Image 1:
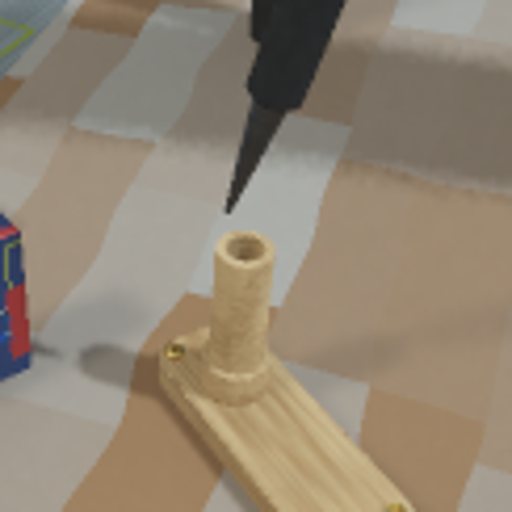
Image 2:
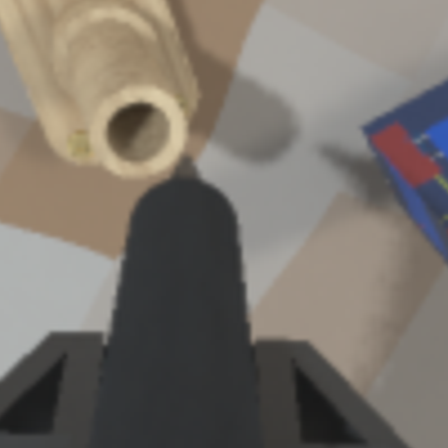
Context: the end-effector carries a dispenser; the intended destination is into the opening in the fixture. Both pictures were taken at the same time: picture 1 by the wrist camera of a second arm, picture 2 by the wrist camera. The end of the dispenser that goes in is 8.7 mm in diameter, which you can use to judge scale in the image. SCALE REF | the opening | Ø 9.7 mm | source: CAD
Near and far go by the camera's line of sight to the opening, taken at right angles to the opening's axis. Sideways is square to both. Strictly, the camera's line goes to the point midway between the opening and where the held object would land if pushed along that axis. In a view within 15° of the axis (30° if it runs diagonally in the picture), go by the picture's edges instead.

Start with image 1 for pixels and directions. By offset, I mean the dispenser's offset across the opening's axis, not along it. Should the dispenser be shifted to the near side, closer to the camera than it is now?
No
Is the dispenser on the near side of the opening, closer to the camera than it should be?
Yes
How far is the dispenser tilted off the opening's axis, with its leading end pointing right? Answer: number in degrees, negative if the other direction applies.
-13
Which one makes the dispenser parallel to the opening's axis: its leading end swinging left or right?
Right
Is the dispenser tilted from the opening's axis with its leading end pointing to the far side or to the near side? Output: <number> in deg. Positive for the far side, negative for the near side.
+6
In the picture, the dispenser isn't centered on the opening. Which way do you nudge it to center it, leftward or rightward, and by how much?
Rightward, 4.8 mm
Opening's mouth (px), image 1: (245, 248)
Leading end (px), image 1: (227, 211)
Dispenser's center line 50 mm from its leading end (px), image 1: (298, 33)
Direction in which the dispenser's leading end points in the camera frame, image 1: [-0.23, 0.62, 0.75]
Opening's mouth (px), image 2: (138, 132)
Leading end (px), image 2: (186, 159)
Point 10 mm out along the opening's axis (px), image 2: (149, 158)
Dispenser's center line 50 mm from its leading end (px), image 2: (182, 269)
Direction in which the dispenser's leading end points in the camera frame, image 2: [0.01, -0.21, 0.98]
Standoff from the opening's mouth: 11.5 mm
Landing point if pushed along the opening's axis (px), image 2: (171, 130)
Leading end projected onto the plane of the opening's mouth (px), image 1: (225, 250)
